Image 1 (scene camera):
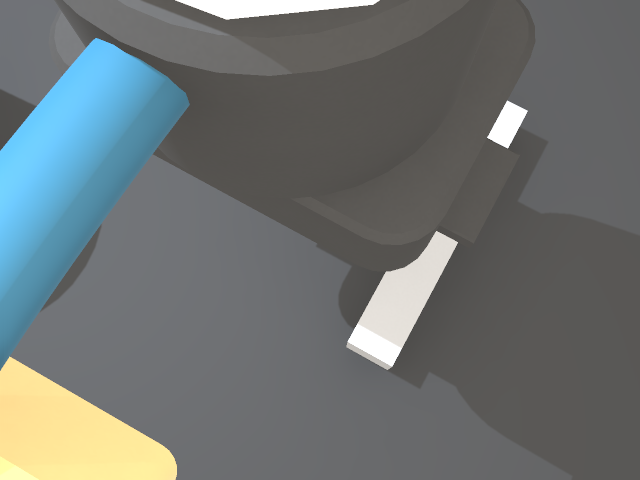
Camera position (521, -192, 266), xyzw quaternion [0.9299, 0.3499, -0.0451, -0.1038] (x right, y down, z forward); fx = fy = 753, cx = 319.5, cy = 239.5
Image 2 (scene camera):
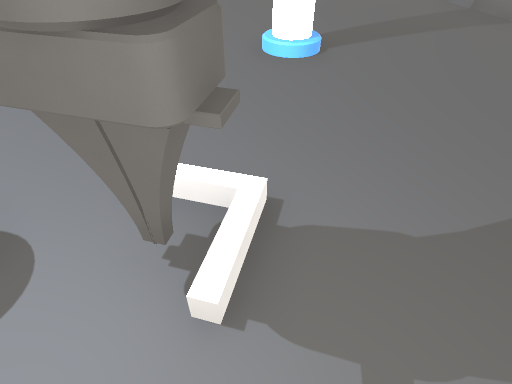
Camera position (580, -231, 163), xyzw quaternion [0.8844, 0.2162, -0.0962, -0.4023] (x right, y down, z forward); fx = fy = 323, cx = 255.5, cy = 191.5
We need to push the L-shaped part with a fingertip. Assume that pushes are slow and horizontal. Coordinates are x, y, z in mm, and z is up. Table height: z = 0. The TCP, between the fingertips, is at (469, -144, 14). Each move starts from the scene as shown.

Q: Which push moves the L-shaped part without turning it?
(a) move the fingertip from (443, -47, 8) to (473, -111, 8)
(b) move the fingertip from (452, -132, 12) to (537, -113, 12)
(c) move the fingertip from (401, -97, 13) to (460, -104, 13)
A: (c)

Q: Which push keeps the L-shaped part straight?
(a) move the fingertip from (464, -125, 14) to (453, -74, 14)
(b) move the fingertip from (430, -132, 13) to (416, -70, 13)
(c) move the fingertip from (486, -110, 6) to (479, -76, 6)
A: (c)

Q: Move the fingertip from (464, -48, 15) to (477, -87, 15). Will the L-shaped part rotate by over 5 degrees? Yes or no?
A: No

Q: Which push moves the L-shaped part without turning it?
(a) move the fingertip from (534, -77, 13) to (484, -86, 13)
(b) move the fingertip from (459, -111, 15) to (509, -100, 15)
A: (b)

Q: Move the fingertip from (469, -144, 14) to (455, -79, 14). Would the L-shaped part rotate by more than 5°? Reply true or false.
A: true

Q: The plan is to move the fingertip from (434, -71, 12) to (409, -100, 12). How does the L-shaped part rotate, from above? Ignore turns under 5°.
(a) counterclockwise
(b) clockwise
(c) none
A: a
